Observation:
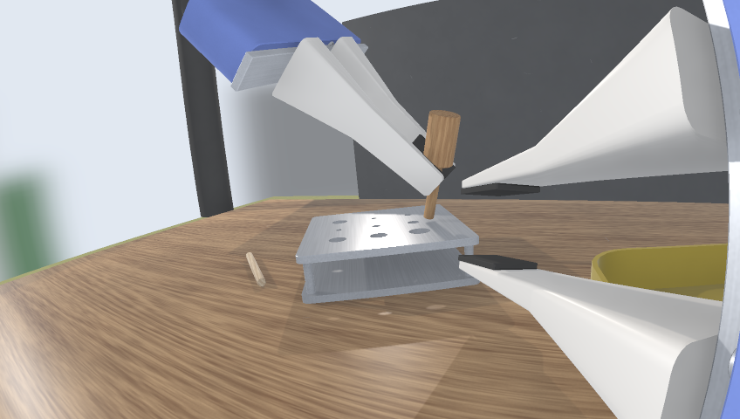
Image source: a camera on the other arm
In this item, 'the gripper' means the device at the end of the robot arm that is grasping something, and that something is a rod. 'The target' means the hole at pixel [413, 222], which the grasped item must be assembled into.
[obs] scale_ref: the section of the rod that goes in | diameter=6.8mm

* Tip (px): (428, 216)
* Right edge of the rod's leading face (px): (433, 217)
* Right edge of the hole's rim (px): (419, 221)
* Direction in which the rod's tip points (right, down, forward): [-0.09, 0.88, 0.47]
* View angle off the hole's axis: 77°
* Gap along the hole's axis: 2.5 mm
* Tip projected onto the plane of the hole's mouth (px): (428, 220)
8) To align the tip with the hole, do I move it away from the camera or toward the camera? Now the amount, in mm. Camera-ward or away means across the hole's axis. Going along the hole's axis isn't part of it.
Unclear from this view: somewhere between 8.0 mm toward and 4.0 mm away. I'd look again from closer, or from another side.
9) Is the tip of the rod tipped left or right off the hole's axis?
Left
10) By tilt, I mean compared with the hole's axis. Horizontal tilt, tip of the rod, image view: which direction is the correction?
Right
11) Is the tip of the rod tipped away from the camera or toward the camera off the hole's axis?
Away
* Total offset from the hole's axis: 10.2 mm
